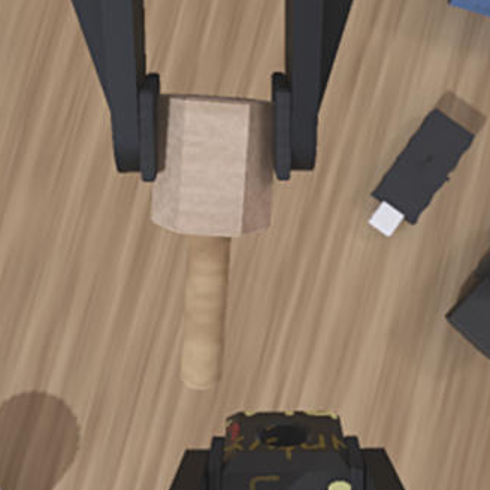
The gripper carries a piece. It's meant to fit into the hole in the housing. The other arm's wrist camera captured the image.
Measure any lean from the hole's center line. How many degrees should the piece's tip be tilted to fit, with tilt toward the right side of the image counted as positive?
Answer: 4°

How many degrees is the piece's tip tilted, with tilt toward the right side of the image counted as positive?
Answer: -4°

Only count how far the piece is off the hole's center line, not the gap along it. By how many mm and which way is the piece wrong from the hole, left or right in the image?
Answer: 13.5 mm left

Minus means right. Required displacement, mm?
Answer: -13.5 mm

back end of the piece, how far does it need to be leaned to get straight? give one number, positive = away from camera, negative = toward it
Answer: -3°

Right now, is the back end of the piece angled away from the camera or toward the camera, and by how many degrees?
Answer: Away from the camera, 3 degrees
